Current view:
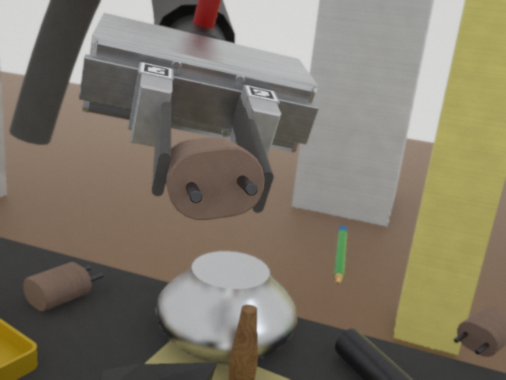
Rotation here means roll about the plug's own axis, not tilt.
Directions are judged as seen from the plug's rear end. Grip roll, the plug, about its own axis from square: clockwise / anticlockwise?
clockwise
